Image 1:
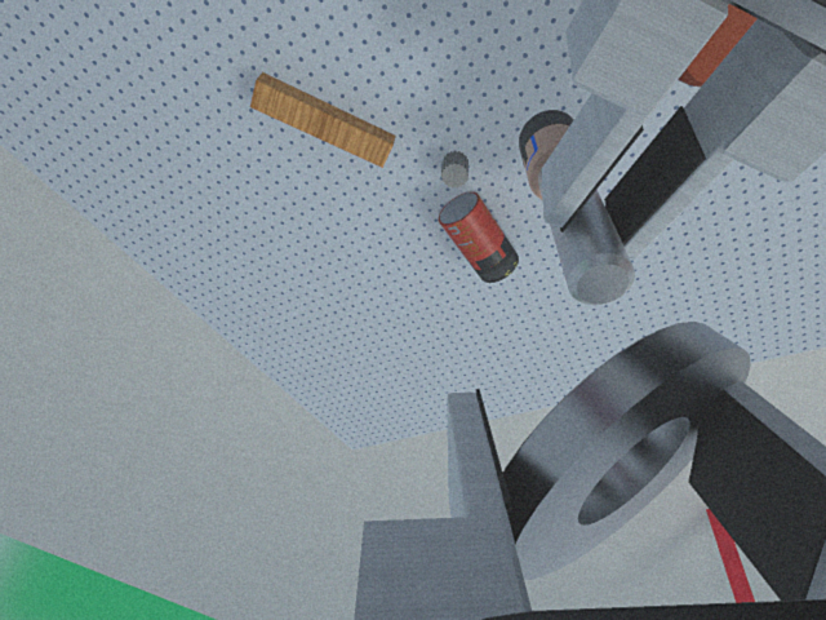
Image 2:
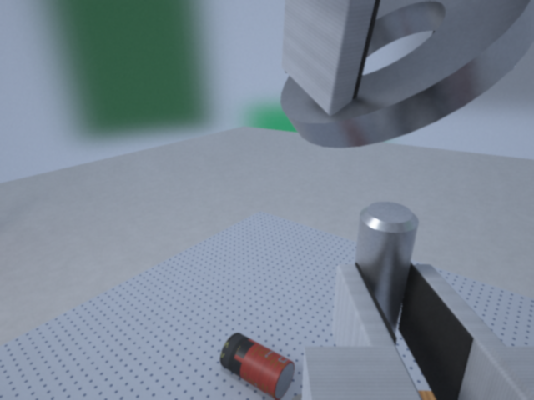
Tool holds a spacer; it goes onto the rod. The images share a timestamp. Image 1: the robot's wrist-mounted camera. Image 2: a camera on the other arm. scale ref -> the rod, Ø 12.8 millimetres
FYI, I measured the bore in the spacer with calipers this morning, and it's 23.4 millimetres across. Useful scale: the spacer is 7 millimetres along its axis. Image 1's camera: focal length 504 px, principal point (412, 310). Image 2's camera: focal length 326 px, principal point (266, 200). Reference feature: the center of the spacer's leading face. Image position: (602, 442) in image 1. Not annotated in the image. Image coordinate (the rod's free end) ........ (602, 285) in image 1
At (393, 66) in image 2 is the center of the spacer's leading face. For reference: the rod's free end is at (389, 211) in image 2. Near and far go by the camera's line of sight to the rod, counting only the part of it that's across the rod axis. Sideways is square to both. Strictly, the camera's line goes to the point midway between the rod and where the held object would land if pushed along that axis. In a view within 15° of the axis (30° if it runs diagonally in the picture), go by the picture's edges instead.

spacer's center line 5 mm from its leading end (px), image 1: (626, 465)
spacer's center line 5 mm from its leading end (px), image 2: (384, 46)
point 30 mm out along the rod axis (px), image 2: (411, 71)
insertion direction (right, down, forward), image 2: [0.04, 0.88, 0.47]
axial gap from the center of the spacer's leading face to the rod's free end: 30 mm
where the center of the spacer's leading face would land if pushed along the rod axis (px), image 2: (376, 190)
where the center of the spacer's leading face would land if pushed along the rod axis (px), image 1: (570, 322)

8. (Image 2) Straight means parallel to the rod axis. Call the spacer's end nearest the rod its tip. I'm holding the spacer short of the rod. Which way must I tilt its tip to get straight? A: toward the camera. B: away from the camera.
A

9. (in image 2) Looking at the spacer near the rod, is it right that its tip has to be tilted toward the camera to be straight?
Yes

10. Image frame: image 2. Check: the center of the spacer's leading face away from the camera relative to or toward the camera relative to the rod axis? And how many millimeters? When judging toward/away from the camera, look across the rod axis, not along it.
away, 10 mm

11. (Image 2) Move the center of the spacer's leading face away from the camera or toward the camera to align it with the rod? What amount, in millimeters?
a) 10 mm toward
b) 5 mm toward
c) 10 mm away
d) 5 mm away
a

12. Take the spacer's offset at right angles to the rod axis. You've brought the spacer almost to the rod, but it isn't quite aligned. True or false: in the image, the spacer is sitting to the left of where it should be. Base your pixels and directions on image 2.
True

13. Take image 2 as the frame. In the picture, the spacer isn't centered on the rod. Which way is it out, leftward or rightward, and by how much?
Leftward, 4 mm

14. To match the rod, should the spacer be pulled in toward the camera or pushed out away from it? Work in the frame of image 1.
Pulled in

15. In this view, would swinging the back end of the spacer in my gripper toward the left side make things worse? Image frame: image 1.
No

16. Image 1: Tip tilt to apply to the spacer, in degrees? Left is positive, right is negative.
-31°
